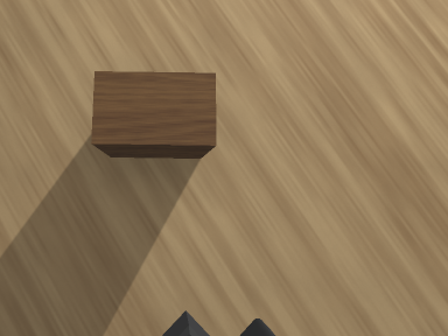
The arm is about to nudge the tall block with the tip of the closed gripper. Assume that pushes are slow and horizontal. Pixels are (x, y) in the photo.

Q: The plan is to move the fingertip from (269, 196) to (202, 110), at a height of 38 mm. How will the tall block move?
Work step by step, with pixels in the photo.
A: In the photo, it goes mostly up.
The center of mass is at (155, 121).
The push's line passes right of the center of mass.
Pushing up, right of the center of mass, turns it counterclockwise.
Answer: It slides, and turns counterclockwise by about 15° (seen from above).
